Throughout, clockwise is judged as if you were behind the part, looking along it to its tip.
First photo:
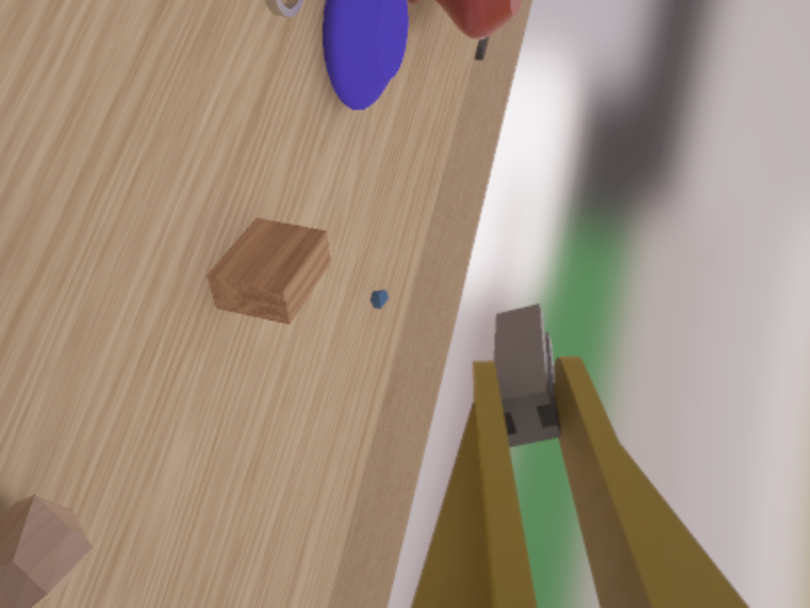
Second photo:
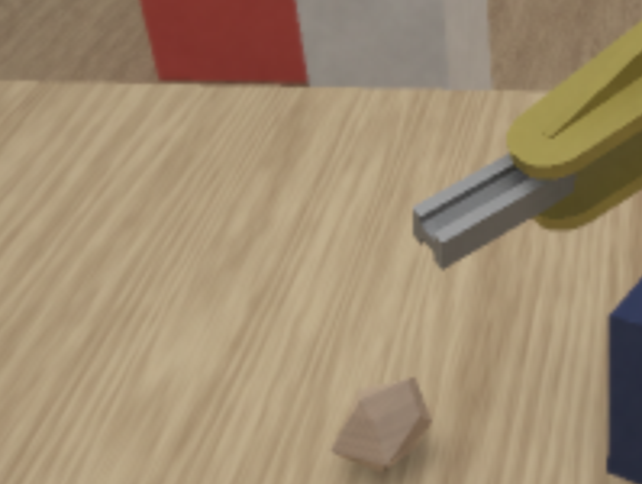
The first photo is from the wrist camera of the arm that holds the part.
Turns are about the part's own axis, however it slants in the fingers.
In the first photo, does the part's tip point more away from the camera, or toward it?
Away

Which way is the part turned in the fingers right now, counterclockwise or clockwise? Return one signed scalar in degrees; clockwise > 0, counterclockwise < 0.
-15

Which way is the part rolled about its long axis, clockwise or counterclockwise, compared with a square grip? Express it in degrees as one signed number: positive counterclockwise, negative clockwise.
15
